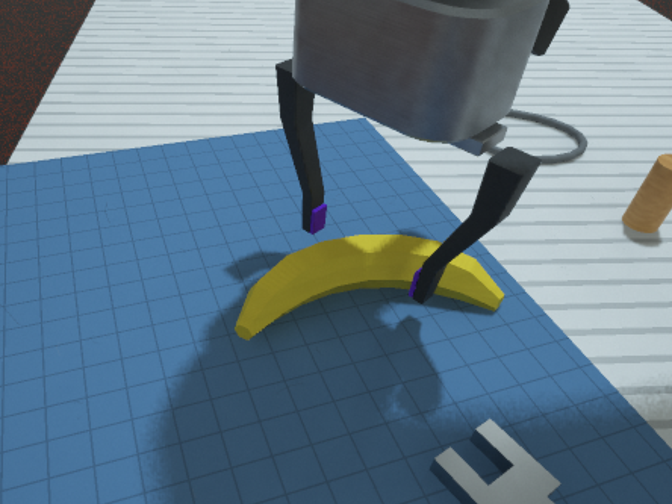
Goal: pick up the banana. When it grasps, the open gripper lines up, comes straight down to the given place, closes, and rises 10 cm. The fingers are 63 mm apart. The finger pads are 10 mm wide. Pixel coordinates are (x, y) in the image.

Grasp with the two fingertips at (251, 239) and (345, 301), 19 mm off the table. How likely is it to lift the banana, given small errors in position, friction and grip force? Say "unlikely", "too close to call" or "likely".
too close to call
